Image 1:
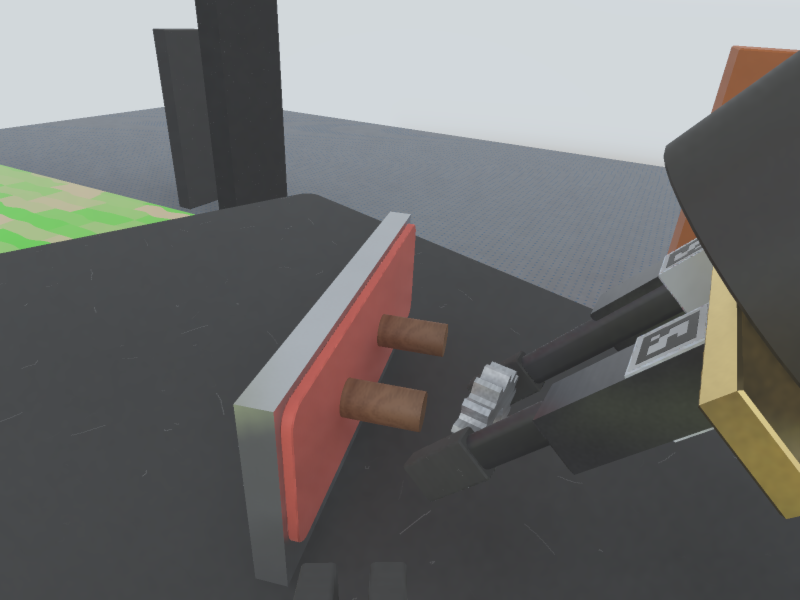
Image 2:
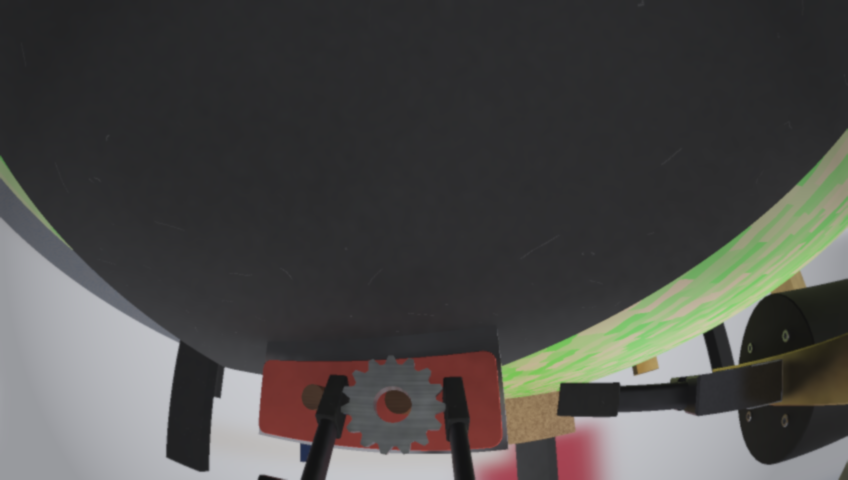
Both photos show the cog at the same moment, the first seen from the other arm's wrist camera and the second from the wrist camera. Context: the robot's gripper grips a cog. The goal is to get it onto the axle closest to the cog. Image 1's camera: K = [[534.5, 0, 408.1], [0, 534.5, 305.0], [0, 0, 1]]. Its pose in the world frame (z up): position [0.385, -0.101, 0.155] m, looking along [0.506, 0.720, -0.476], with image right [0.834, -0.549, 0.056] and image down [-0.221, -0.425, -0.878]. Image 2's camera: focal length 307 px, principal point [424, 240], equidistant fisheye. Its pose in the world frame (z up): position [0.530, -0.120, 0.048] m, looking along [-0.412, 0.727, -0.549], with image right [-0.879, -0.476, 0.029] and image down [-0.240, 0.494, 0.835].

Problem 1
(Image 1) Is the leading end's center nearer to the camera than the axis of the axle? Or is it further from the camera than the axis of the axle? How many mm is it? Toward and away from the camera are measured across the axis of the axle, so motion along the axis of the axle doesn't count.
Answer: 6 mm nearer
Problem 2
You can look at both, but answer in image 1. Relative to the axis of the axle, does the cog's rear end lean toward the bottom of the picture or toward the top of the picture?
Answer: down
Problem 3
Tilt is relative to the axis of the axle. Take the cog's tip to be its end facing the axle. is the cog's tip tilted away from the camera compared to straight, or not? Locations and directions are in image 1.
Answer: yes
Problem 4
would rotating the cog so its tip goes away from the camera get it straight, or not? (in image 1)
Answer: no
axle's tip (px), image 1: [423, 411]
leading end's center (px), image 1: [470, 418]
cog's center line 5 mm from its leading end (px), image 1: [484, 424]
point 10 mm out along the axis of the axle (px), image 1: [452, 417]
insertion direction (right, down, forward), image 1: [-0.97, -0.15, 0.17]
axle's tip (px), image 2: [398, 399]
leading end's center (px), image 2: [394, 406]
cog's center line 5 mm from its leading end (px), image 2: [393, 405]
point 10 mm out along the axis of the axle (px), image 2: [390, 397]
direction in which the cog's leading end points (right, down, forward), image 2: [-0.01, 0.61, 0.79]
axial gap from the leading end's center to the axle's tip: 16 mm
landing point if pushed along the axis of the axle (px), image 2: [407, 408]
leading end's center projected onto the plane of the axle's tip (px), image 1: [421, 409]
